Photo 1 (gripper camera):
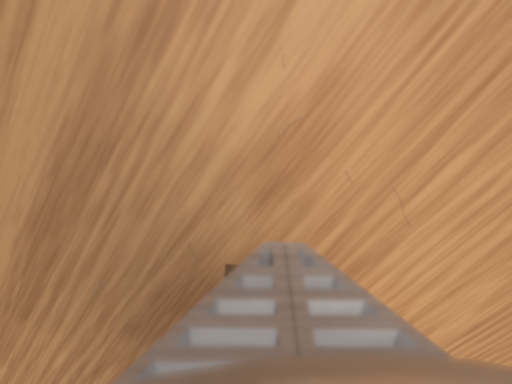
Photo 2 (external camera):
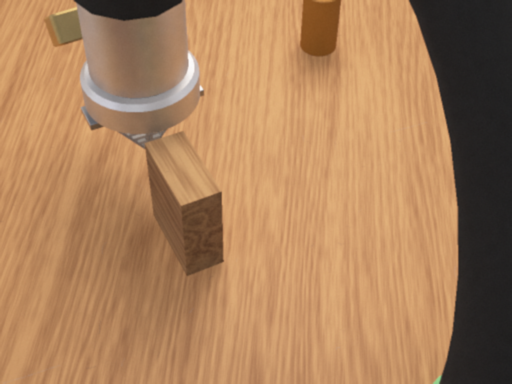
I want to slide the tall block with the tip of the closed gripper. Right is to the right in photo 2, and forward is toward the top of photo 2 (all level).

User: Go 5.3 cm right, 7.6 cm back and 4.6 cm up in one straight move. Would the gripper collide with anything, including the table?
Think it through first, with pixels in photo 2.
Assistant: Path of the gripper's tip: (148, 145) to (211, 176)
Height above the table: 3.4 cm to 8.0 cm
After 3.7 cm, a finger hits the tall block at (145, 143).
Answer: Yes
